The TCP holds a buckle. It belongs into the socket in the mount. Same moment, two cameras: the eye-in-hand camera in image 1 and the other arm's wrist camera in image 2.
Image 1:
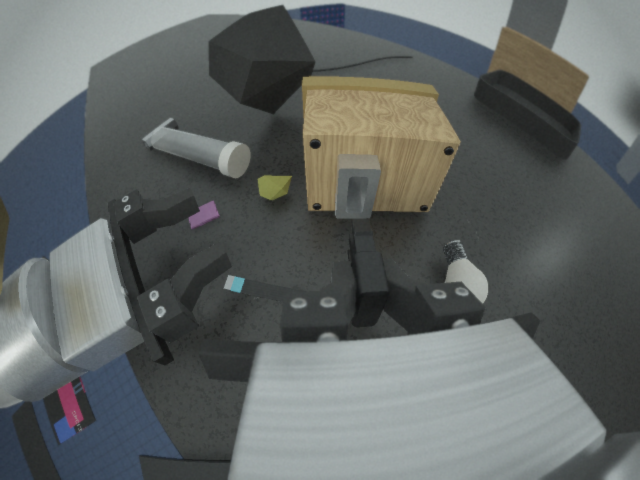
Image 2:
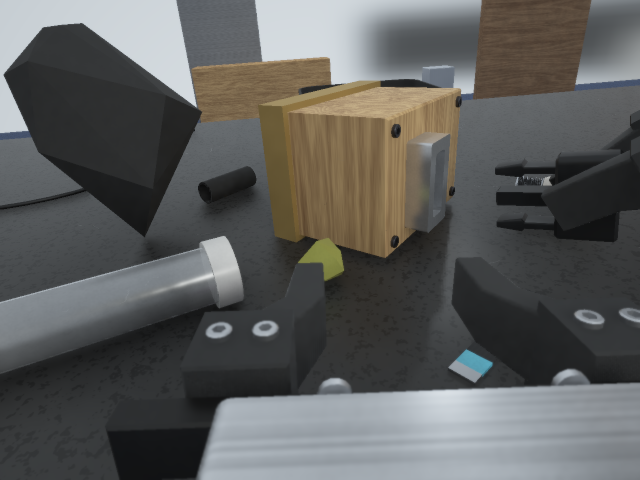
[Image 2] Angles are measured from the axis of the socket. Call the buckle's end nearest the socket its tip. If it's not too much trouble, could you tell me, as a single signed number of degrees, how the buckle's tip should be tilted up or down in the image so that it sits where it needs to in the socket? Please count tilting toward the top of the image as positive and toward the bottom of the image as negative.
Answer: +8.4°
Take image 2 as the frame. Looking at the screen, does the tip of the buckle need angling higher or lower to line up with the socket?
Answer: Higher
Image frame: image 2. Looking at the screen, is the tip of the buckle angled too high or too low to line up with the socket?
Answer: Too low
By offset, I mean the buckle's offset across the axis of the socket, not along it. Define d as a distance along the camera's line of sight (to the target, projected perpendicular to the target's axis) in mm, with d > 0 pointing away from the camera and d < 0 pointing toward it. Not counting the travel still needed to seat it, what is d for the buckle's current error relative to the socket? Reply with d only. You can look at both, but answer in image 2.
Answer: -0.8
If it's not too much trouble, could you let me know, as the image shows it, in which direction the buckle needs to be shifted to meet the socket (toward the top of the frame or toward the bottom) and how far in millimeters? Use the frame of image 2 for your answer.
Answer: Toward the top of the frame, 0.9 mm
